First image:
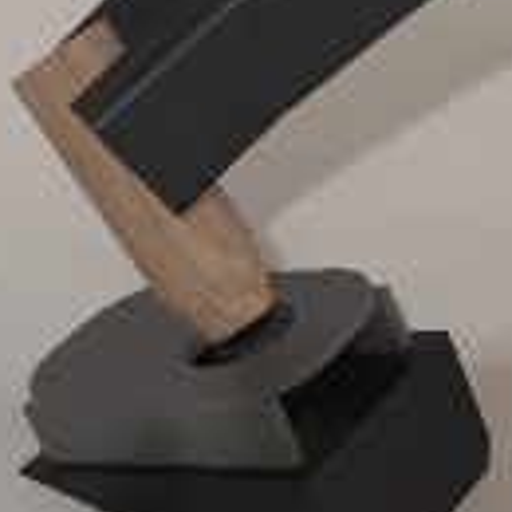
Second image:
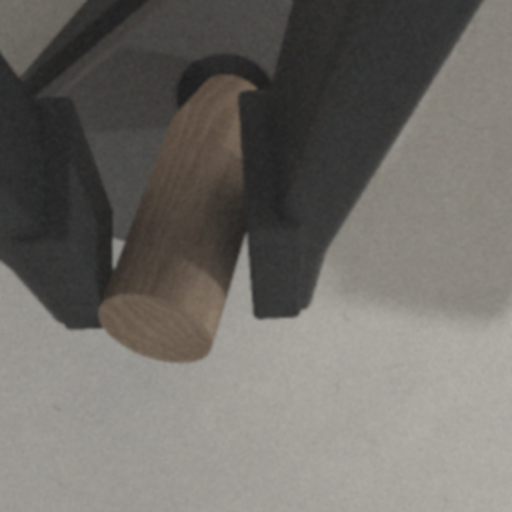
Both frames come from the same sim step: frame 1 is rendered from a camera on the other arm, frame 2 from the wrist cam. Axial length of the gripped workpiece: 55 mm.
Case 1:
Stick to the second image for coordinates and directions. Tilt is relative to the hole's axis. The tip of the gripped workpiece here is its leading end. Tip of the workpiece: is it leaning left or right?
Right.
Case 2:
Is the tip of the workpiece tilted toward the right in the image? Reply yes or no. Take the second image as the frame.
yes
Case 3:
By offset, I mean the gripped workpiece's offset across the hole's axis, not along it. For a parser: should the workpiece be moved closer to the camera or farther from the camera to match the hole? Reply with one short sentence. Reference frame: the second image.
It should be moved farther from the camera.
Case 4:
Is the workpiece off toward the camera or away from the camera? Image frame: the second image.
toward the camera
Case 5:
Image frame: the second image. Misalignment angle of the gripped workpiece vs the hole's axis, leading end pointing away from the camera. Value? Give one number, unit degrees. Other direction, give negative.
-9
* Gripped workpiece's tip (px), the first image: (242,321)
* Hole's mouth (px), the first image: (238,333)
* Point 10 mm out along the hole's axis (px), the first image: (215,283)
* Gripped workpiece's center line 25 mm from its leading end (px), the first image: (159,198)
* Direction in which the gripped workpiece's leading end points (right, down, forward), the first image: [0.56, 0.82, 0.11]
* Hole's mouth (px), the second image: (226,103)
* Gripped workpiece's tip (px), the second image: (233,103)
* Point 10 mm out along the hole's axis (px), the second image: (227,133)
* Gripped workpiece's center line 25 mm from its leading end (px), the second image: (200,198)
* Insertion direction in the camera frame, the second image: [-0.09, -0.81, 0.58]
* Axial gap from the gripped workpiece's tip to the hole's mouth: 2.2 mm
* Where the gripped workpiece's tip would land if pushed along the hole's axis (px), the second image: (232,96)
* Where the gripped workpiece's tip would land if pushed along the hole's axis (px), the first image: (247,332)
